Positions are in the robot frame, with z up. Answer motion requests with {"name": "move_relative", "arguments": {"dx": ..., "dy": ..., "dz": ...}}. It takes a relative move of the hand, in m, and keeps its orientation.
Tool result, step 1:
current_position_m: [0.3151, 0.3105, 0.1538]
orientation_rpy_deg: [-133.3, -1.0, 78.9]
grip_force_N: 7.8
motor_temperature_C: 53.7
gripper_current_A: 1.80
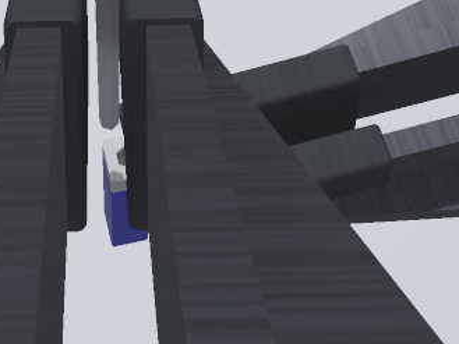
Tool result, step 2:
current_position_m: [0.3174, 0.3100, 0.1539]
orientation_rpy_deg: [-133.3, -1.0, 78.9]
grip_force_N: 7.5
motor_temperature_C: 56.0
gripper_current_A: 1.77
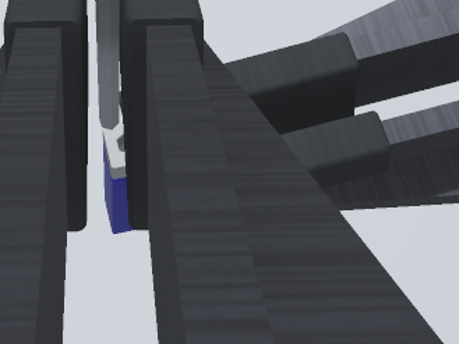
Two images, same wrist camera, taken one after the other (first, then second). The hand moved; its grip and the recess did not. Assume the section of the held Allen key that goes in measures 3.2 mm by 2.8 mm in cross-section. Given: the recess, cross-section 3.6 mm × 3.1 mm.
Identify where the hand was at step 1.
[0.3151, 0.3105, 0.1538]
